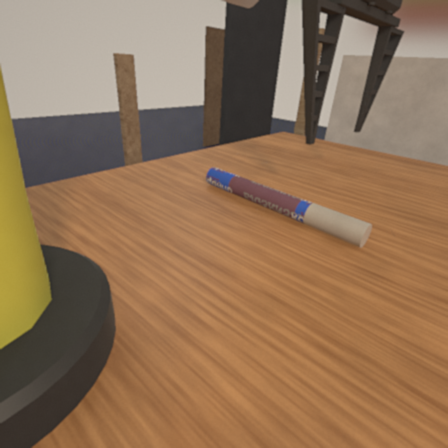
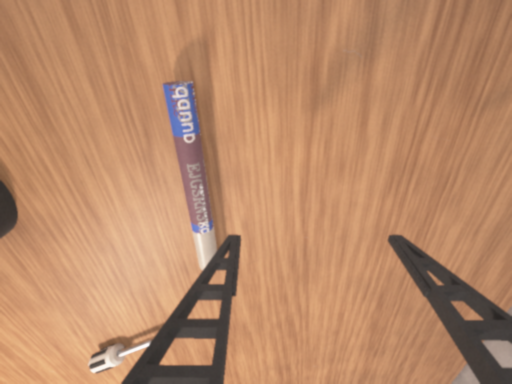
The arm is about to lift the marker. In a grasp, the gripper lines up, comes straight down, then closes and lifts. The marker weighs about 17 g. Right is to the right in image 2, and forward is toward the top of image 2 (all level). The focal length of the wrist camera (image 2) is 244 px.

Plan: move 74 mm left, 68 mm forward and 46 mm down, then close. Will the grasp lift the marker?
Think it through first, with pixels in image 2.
Open fingertips: [113, 92] and [254, 91]
Their height above the table: 3 mm
Way in: clear.
The fingers overlap it by 13 mm from their tips.
Width at the pads: 15 mm
Once gripped, the pads press on it head-on.
Weight: about 17 g
Center of mass: [196, 193], 65 mm horizontally from the middle of where it's gripped
The pads can hold that.
Answer: Yes
